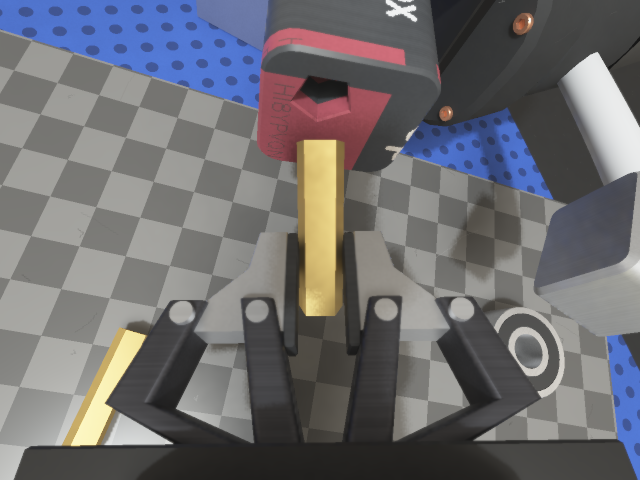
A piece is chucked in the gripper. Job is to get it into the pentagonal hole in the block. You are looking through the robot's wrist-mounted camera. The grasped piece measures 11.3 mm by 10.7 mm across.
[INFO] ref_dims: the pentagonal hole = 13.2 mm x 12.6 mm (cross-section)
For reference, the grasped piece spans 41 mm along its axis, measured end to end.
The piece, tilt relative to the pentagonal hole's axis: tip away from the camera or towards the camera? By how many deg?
33° towards
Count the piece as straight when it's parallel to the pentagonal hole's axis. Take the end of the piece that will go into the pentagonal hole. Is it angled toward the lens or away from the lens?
Toward the lens
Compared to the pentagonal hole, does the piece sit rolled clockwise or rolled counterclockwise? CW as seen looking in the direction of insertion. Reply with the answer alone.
Counterclockwise
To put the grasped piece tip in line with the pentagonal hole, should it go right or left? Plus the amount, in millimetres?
0 mm
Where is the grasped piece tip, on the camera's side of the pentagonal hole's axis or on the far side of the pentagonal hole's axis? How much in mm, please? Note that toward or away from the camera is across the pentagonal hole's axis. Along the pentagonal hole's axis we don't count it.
6 mm to the far side
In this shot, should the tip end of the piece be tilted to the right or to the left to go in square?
It should be tilted to the right.
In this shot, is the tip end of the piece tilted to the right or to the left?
It's tilted to the left.
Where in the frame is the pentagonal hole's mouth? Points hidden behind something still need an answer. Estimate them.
(323, 100)
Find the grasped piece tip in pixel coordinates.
(320, 141)
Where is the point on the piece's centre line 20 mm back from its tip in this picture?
(320, 227)
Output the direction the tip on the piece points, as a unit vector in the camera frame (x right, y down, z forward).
[0.00, -0.98, -0.20]
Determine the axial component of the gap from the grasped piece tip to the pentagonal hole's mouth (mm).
7
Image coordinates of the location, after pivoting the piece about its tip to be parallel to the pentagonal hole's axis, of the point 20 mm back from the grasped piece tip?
(318, 220)
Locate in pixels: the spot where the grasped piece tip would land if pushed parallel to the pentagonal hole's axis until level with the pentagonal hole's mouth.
(321, 117)
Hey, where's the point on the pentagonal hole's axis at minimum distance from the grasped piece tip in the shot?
(322, 125)
